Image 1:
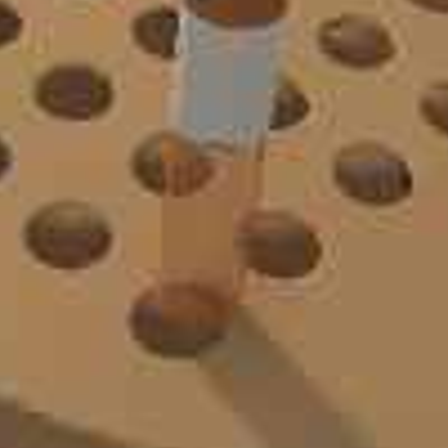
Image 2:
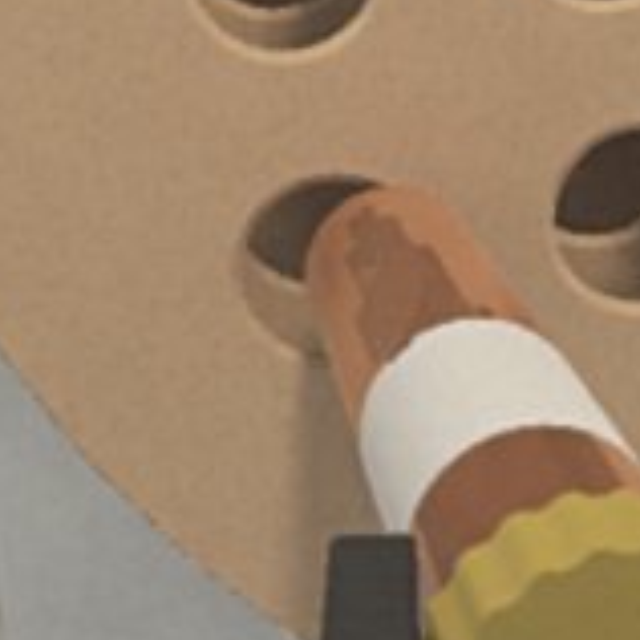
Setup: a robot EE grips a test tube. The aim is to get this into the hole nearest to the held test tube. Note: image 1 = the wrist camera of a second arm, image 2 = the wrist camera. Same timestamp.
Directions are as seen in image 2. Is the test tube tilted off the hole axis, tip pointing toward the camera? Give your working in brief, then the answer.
If it were straight, the test tube would be seen about 18° from end-on
It's seen about 16° from end-on
Its back end leans 18 - 16 = 2° toward the camera, so its tip points away from the camera
So: no
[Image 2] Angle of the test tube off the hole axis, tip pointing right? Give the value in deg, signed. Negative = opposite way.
-2
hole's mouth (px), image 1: (176, 321)
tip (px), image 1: (197, 307)
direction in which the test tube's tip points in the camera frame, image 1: [-0.07, 0.60, 0.80]
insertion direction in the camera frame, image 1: [-0.07, 0.55, 0.83]
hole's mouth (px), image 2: (334, 272)
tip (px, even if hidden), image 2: (391, 270)
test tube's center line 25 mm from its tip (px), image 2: (426, 337)
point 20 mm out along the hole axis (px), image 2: (348, 334)
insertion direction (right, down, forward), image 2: [-0.11, -0.20, 0.97]
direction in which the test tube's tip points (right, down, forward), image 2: [-0.14, -0.15, 0.98]
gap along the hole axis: 0.6 mm
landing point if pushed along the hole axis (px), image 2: (390, 268)
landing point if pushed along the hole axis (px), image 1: (197, 308)
